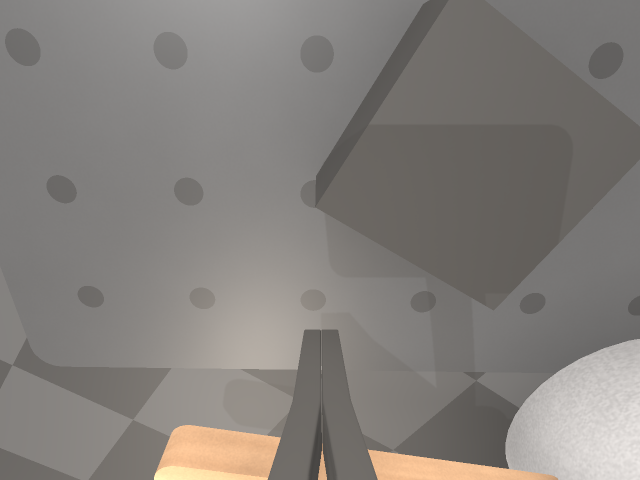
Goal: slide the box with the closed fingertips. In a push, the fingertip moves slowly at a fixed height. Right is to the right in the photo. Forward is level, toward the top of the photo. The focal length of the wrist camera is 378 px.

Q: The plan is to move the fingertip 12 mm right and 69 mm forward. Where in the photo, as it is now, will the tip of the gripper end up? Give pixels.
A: (367, 146)

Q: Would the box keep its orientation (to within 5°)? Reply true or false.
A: false

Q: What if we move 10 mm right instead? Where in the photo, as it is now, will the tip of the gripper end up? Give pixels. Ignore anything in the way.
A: (351, 353)

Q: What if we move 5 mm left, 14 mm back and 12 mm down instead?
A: (308, 359)
